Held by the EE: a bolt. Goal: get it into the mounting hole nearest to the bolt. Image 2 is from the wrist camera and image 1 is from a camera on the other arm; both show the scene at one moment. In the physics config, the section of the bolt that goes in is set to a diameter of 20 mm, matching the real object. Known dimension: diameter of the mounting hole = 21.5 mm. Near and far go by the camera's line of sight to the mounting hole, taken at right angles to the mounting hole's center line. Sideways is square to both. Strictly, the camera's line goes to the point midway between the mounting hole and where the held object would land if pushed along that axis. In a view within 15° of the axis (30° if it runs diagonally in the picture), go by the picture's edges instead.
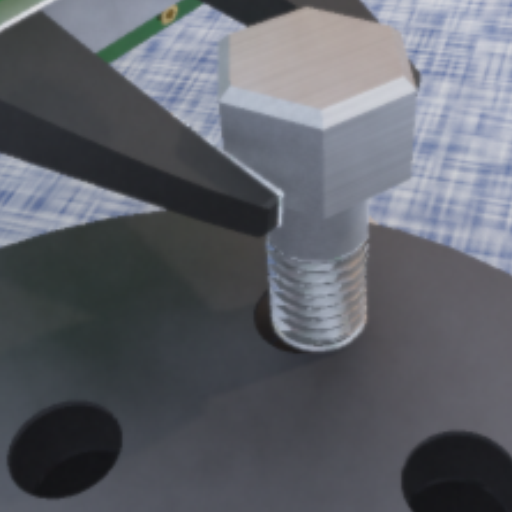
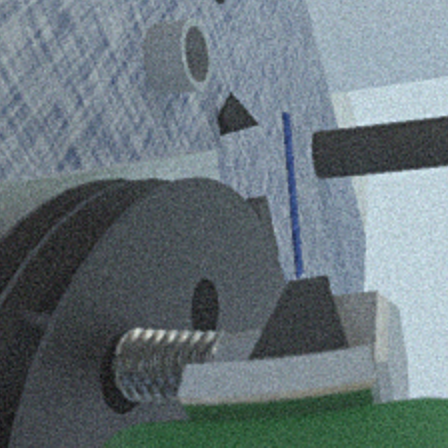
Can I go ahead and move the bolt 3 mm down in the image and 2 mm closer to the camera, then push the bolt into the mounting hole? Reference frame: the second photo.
No. Swing the bolt's tail end 3° down in the image and 3° farther from the camera, pivoting on its leading end. Then make that move, and slide it straight in.
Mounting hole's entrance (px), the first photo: (304, 312)
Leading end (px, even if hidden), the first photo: (318, 318)
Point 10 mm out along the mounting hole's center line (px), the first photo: (301, 281)
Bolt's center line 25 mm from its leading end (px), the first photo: (316, 228)
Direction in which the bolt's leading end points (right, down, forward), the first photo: [0.01, 0.73, 0.68]
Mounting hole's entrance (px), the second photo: (125, 373)
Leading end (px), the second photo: (134, 364)
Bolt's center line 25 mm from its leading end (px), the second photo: (228, 371)
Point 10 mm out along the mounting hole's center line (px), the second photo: (162, 379)
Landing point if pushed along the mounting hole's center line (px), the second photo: (132, 364)
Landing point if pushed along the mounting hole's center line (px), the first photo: (318, 320)
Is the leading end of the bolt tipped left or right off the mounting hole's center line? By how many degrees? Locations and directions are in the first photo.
3° left
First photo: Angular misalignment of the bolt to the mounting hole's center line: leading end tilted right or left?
Left
